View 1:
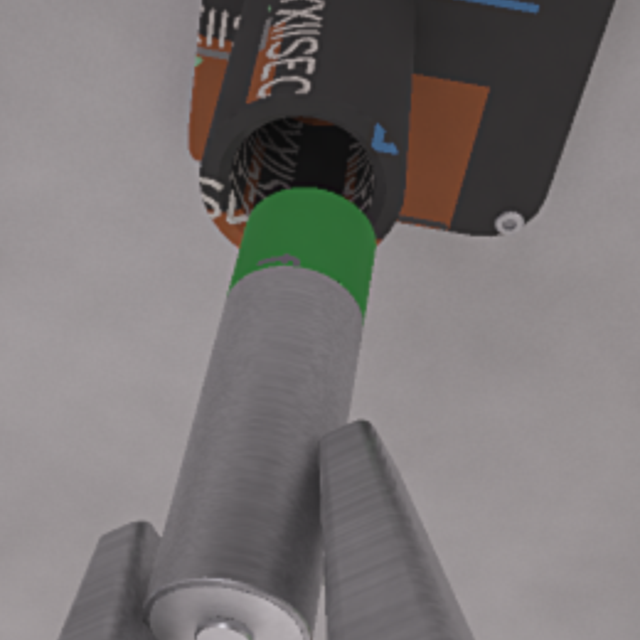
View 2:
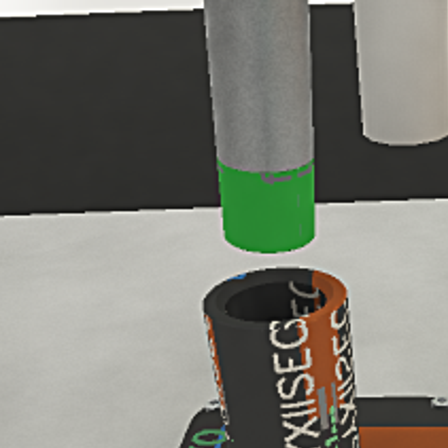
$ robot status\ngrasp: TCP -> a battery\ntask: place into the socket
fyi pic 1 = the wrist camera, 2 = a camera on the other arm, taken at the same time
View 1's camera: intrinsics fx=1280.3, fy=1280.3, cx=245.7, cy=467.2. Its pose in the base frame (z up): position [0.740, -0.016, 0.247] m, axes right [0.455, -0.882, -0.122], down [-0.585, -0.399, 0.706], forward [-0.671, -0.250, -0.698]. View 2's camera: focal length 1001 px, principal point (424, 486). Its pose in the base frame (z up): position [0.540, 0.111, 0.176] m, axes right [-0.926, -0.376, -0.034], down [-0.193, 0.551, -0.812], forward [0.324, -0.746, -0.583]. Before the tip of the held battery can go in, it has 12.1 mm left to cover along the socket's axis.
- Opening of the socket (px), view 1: (301, 187)
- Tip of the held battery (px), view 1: (310, 240)
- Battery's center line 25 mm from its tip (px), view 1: (282, 367)
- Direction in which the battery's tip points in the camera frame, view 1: [0.17, -0.75, 0.64]
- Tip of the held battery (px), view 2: (270, 235)
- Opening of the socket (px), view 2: (274, 295)
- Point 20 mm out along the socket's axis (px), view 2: (262, 201)
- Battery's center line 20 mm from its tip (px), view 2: (264, 136)
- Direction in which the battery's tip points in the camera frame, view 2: [-0.04, 0.79, 0.62]
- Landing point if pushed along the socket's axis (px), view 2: (277, 290)
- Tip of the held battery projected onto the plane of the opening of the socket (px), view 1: (317, 191)
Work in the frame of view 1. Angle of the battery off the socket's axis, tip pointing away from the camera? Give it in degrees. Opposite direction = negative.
-4
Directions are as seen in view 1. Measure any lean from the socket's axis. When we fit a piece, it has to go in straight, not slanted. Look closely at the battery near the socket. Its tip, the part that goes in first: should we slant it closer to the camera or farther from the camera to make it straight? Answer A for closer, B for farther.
B
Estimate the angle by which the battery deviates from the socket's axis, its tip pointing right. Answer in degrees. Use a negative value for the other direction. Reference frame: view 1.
2
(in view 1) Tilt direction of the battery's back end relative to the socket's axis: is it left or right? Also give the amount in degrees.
2° left
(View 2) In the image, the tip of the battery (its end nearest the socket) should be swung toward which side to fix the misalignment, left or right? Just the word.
right
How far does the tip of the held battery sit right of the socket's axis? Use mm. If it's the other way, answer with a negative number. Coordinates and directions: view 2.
0.6
